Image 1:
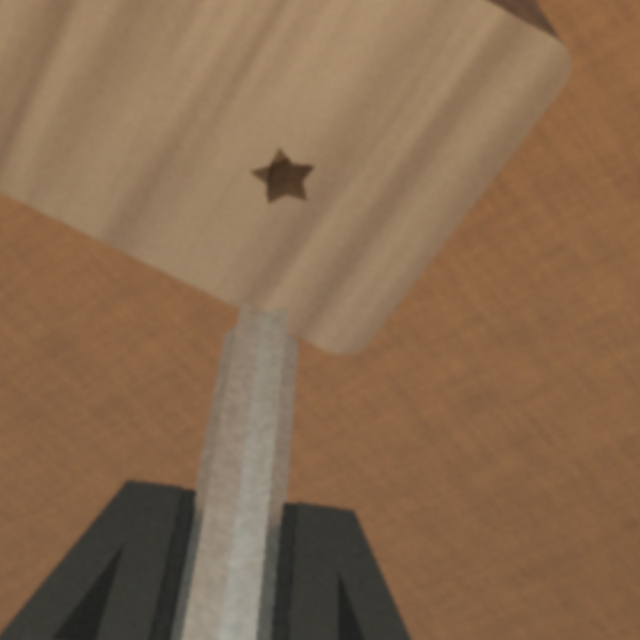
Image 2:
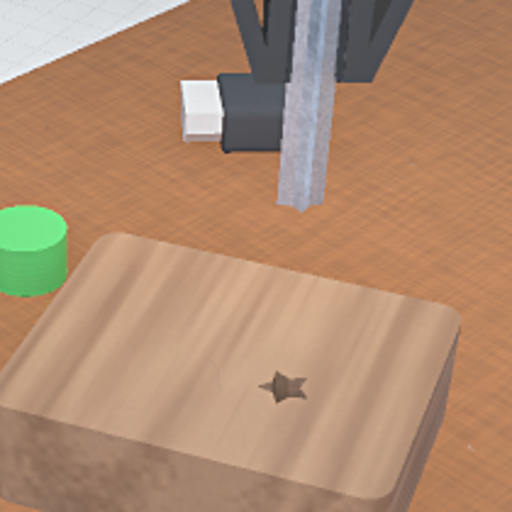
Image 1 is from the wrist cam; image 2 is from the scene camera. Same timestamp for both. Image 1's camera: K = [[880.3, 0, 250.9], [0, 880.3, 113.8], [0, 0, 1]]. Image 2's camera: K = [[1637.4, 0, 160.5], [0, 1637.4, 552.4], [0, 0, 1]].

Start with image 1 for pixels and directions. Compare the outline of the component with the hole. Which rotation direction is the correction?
Clockwise
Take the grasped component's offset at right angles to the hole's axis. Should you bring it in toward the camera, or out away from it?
Out away from it
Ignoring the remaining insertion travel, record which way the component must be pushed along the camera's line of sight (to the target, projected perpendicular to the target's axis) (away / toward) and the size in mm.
Away, 2.9 mm
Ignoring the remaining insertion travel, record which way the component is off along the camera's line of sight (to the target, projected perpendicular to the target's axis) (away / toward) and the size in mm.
Toward, 2.9 mm
